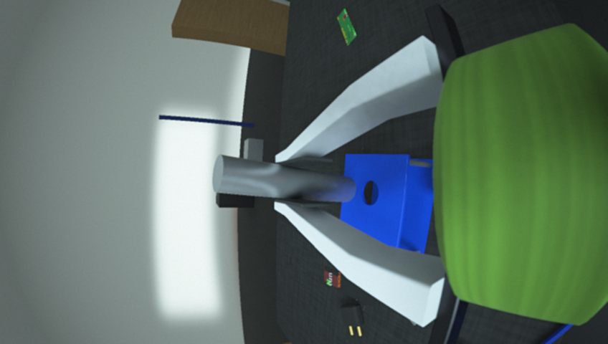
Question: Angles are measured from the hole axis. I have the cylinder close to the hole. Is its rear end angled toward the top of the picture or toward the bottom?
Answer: Top

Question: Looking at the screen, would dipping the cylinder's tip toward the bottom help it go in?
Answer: No

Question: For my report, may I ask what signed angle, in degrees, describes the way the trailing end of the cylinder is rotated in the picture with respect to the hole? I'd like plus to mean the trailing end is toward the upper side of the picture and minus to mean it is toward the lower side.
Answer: +4°

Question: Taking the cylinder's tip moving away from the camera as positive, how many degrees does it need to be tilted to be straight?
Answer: -10°

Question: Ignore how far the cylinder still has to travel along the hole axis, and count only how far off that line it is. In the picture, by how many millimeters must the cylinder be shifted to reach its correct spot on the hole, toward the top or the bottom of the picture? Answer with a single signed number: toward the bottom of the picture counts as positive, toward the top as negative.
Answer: +3.3 mm

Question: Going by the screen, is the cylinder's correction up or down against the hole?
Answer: The correction is down on the screen.

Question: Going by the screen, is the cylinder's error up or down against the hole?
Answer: The error is up on the screen.
